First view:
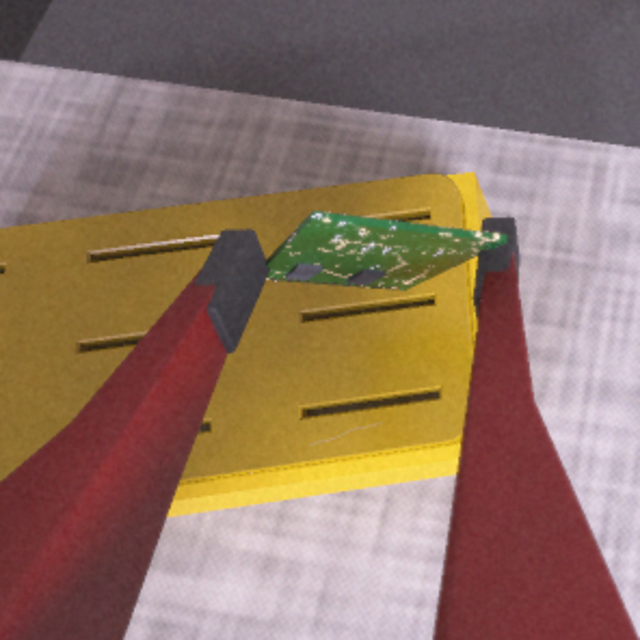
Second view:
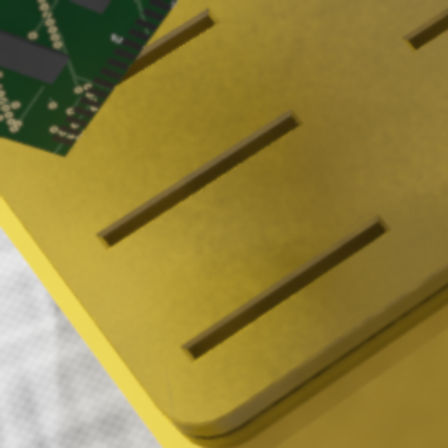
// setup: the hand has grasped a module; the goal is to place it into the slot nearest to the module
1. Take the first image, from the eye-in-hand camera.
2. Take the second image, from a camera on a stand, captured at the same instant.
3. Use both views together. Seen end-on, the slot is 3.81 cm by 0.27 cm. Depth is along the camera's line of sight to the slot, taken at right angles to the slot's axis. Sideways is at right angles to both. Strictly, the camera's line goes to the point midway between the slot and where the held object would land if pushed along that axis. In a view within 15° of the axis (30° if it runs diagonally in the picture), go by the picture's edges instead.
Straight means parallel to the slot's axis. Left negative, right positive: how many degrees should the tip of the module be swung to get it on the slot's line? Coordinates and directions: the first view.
33°

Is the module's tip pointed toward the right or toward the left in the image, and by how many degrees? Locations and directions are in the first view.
Toward the left, 33°

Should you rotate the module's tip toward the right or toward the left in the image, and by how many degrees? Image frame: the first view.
Toward the right, 33°

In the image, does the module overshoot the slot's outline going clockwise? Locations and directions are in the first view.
Yes.

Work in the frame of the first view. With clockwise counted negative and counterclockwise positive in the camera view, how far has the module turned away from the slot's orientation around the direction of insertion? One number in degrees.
-5°

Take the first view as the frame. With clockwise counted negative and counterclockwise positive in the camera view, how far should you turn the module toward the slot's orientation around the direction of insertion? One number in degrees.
+5°

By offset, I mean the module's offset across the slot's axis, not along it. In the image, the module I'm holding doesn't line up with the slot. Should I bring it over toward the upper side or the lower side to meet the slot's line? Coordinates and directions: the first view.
upper

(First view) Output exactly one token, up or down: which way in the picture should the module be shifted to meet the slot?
up

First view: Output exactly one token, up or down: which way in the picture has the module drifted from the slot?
down

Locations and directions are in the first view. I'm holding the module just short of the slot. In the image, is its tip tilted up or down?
Up
